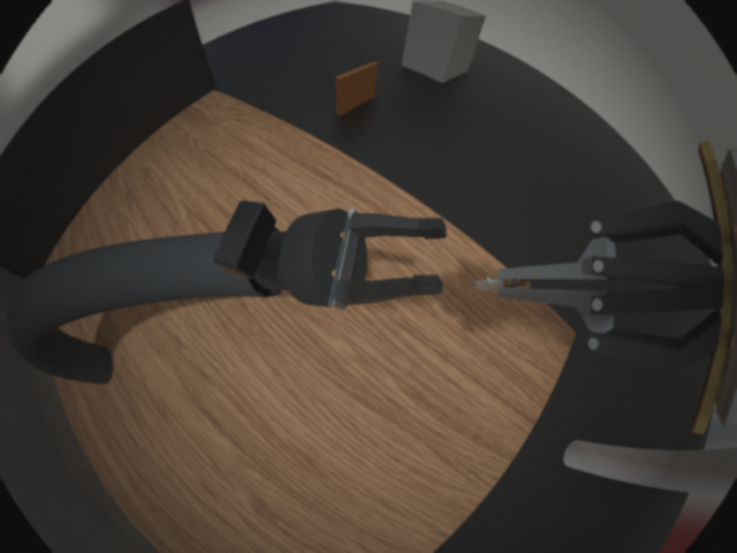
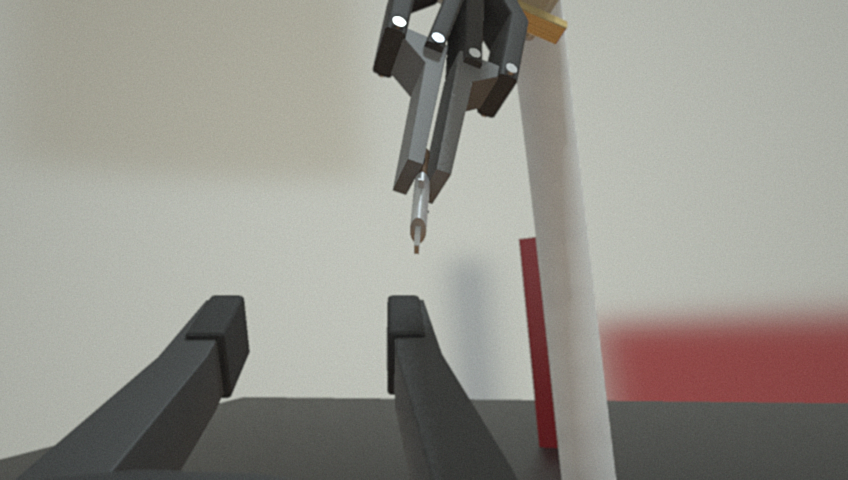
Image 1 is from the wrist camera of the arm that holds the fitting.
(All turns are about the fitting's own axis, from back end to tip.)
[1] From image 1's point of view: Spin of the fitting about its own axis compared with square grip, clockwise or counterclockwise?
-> clockwise
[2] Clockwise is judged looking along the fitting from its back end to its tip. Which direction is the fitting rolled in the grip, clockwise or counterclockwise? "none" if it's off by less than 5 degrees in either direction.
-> clockwise
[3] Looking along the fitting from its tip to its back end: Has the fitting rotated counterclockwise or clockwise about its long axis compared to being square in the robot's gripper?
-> counterclockwise
